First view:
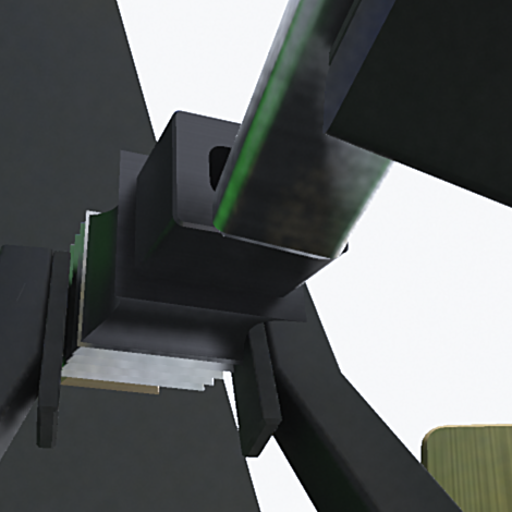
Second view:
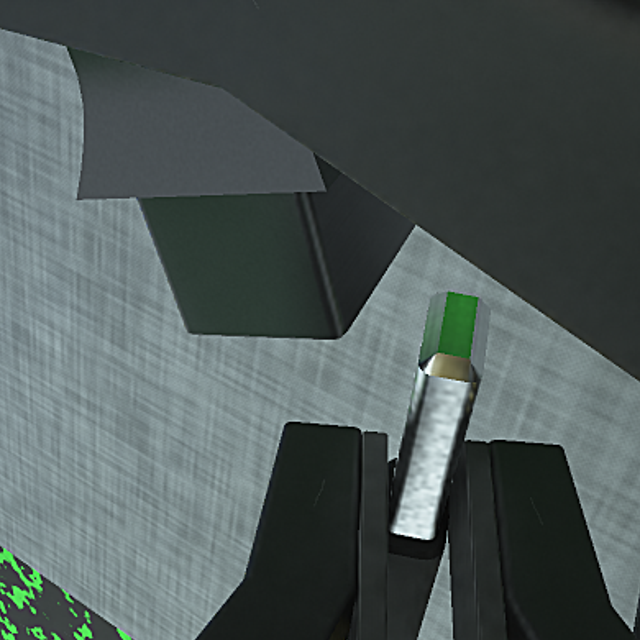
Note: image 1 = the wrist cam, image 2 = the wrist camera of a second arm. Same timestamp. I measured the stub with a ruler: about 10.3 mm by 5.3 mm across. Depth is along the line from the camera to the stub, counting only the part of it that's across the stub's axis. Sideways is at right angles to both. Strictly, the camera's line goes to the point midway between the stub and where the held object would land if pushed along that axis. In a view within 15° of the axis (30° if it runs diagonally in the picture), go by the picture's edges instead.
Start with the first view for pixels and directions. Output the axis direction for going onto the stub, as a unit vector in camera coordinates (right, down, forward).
[0.20, -0.73, -0.66]
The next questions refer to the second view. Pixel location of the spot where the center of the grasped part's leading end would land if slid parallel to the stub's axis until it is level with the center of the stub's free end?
(306, 302)
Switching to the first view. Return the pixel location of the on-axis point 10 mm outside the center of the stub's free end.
(230, 316)
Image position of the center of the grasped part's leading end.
(261, 178)
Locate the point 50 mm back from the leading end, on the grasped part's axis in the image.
(122, 334)
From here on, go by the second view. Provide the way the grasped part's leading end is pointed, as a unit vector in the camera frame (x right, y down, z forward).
[0.20, 0.78, 0.59]
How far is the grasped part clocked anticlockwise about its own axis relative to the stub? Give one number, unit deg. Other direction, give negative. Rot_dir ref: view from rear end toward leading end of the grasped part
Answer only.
-10
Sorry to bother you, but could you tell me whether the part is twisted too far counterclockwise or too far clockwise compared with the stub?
Clockwise
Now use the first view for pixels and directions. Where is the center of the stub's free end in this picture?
(269, 236)
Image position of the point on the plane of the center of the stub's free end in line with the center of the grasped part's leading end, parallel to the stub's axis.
(272, 154)
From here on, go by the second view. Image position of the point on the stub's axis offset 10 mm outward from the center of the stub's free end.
(482, 224)
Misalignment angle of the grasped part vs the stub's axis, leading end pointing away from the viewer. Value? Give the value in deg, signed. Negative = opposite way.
-9
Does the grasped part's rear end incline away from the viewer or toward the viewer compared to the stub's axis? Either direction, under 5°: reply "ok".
away
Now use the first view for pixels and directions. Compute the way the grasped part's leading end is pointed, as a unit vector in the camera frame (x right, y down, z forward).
[0.28, -0.44, -0.85]
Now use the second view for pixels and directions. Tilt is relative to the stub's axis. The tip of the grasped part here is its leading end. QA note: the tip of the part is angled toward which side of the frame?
Right
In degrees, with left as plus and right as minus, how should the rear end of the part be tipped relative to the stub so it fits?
-19°
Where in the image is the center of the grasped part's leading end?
(308, 274)
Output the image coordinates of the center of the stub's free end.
(458, 323)
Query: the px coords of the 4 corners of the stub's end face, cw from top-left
(447, 290), (479, 296), (470, 359), (436, 352)
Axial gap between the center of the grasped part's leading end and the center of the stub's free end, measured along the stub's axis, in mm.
2.9 mm
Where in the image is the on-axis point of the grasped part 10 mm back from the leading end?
(276, 154)
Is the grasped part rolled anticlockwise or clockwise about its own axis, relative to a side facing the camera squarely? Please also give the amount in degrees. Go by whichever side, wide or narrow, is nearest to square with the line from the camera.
clockwise, 31°
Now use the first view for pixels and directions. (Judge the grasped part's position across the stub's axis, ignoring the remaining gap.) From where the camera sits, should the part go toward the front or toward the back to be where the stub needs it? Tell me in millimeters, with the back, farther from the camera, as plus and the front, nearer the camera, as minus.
-12.2 mm
